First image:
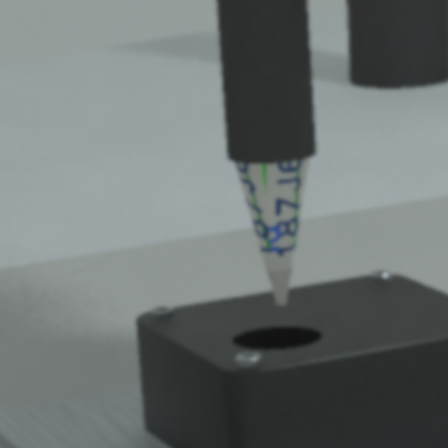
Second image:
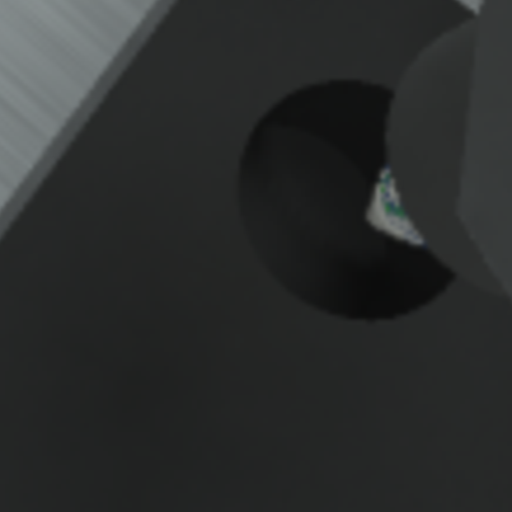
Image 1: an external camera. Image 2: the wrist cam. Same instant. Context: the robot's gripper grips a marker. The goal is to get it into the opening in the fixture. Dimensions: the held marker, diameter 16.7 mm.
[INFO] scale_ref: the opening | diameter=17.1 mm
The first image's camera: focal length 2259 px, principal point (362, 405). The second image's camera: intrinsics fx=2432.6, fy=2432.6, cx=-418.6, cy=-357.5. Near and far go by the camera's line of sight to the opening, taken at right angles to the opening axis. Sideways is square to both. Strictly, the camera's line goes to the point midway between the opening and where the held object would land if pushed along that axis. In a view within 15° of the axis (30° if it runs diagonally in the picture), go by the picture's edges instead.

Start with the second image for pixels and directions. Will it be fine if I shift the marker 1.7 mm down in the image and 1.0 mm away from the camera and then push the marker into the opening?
No. That move goes the wrong way. Shift the marker 1.7 mm up in the image and 1.0 mm away from the camera. Then push it straight in.
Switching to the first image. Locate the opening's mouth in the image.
(277, 338)
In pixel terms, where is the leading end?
(281, 304)
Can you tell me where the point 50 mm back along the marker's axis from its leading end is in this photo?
(264, 38)
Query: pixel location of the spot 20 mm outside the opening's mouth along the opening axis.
(271, 234)
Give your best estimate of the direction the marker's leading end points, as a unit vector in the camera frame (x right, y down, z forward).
[0.05, 0.96, 0.29]
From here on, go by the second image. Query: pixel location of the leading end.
(380, 215)
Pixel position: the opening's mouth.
(356, 198)
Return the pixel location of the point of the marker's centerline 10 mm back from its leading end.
(427, 197)
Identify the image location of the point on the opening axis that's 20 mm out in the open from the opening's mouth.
(446, 159)
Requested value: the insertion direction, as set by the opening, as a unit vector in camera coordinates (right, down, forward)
[0.01, 0.34, 0.94]
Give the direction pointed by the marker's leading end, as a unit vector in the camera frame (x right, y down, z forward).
[0.00, 0.34, 0.94]
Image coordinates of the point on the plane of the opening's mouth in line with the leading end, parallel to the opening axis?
(355, 225)
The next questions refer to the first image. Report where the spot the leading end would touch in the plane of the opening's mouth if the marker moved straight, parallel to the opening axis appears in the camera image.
(283, 335)
